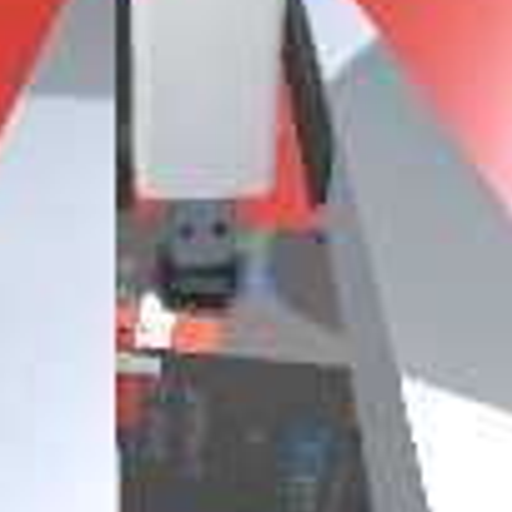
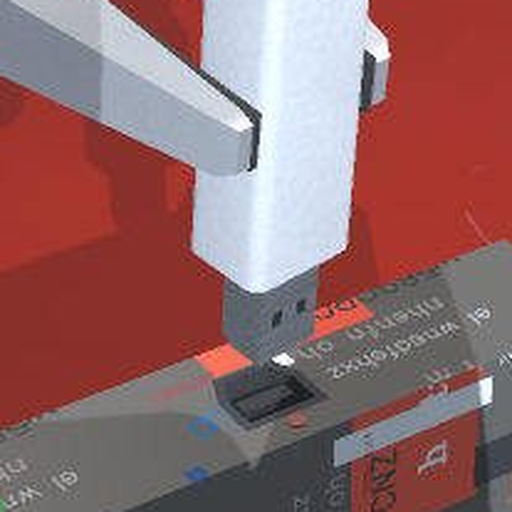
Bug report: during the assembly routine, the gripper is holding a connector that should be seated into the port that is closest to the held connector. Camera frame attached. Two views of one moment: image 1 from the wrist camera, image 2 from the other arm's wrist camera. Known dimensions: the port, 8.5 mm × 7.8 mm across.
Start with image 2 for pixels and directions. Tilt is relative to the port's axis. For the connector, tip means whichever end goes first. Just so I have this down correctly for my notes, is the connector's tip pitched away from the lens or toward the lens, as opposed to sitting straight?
Away
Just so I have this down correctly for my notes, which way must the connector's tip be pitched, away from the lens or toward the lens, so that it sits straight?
Toward
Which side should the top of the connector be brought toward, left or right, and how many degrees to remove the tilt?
Left, 4°
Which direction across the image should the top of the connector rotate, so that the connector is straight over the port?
Left
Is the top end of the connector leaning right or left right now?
Right
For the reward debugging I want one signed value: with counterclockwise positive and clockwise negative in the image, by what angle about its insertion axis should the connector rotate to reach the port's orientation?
-10°
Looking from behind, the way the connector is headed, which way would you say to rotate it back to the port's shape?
Clockwise.
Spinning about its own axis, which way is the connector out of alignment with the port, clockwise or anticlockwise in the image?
It's out anticlockwise.
